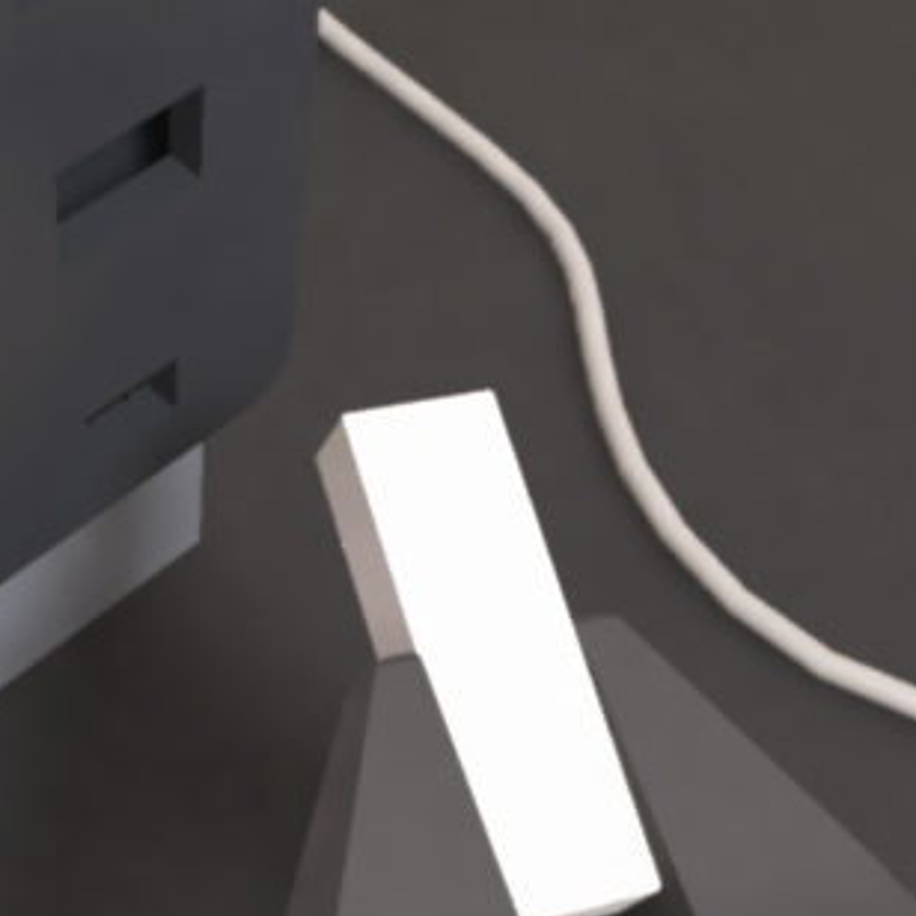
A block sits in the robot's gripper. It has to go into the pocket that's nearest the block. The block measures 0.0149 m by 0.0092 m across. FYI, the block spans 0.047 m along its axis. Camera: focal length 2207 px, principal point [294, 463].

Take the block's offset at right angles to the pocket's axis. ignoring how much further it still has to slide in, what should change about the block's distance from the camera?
make it closer
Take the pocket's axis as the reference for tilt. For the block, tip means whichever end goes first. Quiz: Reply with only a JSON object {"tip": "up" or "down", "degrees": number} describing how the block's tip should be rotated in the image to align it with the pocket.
{"tip": "down", "degrees": 31}
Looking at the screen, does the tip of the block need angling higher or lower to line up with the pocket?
Lower
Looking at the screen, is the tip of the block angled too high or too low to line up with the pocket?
Too high
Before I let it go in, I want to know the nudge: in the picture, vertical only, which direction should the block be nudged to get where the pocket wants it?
Up
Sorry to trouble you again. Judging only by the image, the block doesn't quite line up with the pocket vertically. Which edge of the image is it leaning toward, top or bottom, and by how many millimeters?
Bottom, 1.8 mm
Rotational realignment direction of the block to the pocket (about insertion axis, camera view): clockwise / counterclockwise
counterclockwise
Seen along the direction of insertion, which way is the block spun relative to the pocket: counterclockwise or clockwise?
It's spun clockwise.
